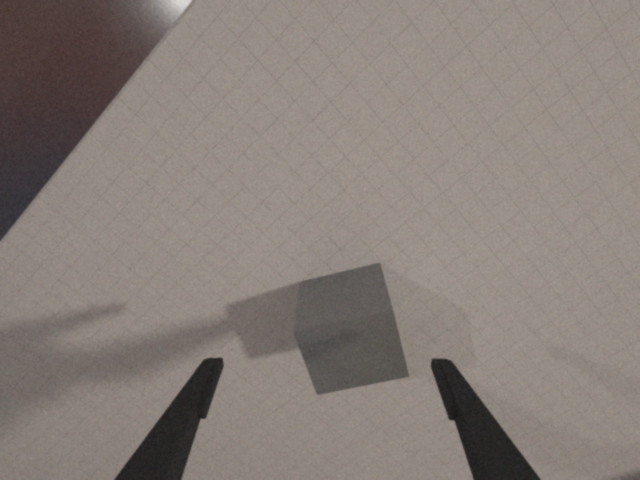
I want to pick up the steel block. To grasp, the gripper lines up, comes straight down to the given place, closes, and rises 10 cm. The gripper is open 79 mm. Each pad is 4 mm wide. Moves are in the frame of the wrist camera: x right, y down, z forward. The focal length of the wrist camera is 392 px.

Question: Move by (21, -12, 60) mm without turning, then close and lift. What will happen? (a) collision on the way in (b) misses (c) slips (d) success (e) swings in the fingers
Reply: d

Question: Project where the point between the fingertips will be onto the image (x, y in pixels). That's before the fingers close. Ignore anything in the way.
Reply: (363, 304)

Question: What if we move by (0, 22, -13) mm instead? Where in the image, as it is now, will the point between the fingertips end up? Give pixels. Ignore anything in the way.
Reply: (327, 436)

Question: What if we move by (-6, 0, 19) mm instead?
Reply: (311, 348)
